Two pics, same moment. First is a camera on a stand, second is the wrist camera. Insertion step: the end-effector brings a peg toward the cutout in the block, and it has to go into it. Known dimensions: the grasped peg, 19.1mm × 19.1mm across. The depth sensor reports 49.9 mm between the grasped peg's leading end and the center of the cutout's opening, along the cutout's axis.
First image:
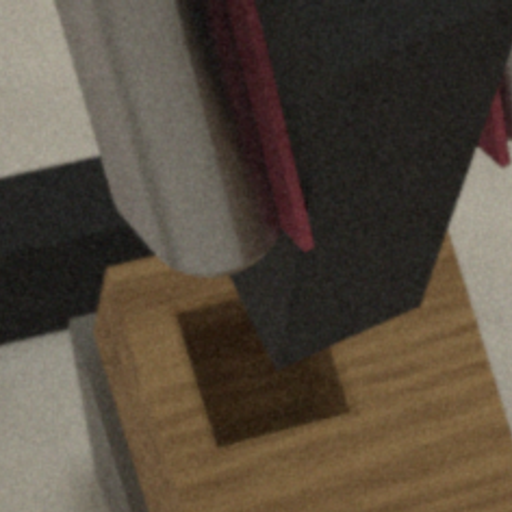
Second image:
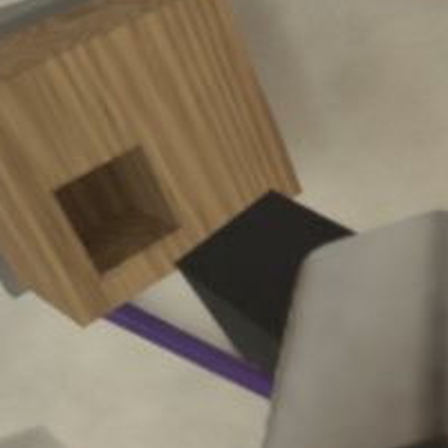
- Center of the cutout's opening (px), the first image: [264, 361]
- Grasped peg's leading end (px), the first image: [313, 267]
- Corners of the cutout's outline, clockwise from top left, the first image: [175, 312], [309, 277], [351, 410], [217, 447]
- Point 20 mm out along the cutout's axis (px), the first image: [282, 327]
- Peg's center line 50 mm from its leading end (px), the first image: [347, 106]
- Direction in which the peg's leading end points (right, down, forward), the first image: [-0.15, 0.12, 0.98]
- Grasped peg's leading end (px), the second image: [252, 270]
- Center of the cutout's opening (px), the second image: [122, 211]
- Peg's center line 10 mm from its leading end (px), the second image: [283, 290]
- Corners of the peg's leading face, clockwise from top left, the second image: [173, 263], [271, 188], [322, 276], [235, 348]
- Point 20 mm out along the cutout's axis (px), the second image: [168, 232]
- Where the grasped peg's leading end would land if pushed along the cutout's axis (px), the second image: [122, 211]
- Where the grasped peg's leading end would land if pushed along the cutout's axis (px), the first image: [264, 361]

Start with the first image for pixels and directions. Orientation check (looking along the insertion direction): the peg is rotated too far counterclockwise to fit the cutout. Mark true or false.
True

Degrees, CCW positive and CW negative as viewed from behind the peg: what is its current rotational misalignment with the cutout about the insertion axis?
9°

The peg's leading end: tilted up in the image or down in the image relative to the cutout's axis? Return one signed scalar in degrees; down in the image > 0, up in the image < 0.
3

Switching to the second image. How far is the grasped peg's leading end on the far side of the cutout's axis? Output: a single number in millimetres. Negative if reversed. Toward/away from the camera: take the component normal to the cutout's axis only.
0.0

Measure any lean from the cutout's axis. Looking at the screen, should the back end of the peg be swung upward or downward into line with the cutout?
upward
